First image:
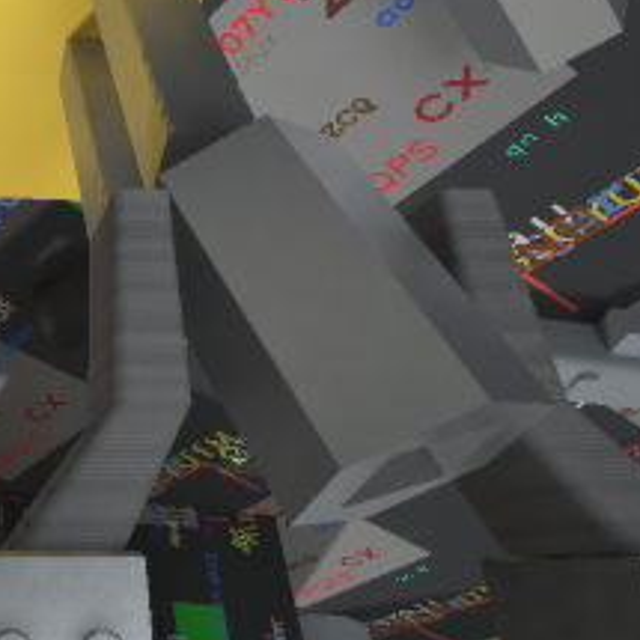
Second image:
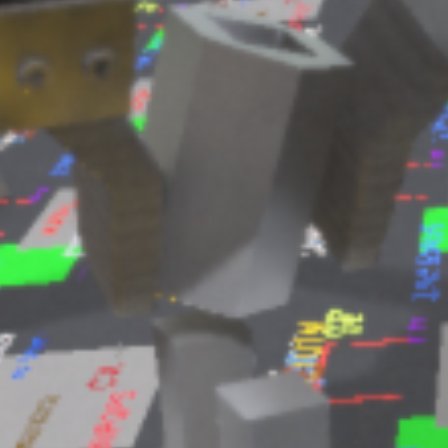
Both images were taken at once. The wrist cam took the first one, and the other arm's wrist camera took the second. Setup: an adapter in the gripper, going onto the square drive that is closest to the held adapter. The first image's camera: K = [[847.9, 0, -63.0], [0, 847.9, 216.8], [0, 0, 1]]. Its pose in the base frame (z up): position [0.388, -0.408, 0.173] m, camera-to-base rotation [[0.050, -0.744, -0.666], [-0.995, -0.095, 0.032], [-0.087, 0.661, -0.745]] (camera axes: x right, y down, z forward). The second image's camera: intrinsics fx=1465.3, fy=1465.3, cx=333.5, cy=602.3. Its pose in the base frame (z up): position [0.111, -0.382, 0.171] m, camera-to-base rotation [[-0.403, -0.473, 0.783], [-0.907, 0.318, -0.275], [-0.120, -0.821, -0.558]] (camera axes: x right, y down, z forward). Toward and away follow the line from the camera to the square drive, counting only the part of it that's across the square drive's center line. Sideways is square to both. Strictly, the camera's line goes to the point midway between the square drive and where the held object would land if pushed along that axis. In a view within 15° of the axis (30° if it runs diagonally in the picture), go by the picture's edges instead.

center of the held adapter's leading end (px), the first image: (231, 192)
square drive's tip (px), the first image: (205, 172)
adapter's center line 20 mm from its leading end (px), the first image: (320, 322)
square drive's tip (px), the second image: (201, 325)
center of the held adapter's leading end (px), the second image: (201, 280)
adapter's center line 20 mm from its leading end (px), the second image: (232, 155)
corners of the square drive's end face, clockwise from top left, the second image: (150, 319), (225, 305), (253, 331), (175, 346)
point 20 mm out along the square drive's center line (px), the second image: (189, 198)
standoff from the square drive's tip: 6 mm
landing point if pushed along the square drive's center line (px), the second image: (204, 319)
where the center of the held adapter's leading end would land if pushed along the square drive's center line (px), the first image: (218, 161)
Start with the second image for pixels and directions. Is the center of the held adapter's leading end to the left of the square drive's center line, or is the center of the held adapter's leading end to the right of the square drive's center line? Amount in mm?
1 mm right
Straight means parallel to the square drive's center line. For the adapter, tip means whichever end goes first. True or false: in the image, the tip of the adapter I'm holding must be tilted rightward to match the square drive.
True
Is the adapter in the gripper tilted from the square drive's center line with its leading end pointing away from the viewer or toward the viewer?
away
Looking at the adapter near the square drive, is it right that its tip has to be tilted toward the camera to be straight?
Yes
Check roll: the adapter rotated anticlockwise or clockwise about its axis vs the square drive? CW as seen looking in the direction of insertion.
anticlockwise
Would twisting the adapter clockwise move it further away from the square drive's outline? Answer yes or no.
No
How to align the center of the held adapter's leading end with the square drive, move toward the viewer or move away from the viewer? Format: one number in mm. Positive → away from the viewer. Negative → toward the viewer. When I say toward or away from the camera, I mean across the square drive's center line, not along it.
-2
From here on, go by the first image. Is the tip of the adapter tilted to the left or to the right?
The tip is tilted to the left.
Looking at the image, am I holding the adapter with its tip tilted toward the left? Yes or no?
Yes
